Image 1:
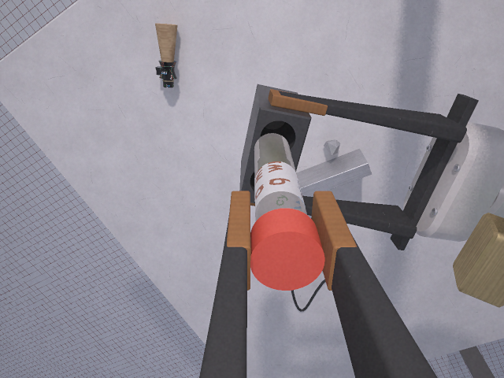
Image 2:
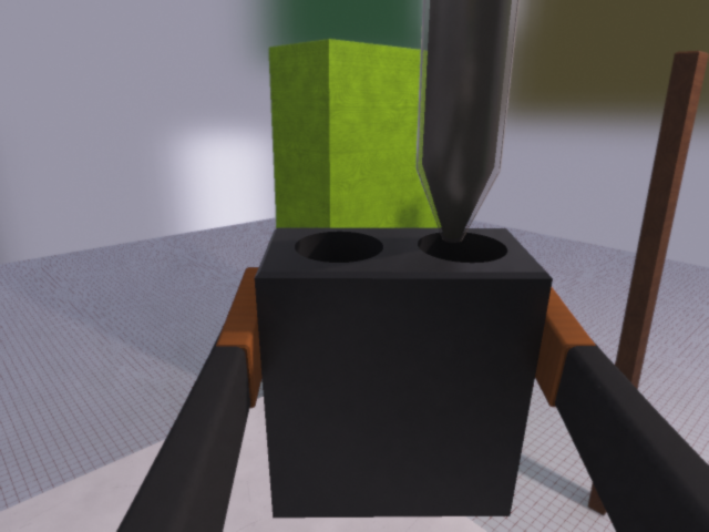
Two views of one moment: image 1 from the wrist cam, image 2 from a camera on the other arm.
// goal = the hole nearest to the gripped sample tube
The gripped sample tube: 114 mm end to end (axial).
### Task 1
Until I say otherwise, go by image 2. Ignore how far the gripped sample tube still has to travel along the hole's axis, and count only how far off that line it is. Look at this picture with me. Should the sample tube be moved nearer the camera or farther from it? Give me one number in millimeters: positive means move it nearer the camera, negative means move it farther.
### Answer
+4 mm
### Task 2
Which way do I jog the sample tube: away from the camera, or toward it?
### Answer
toward
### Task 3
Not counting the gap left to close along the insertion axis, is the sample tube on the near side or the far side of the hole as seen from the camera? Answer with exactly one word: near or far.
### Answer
far
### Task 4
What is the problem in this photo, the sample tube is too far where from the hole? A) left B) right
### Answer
A
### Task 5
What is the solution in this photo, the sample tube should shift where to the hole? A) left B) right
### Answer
B
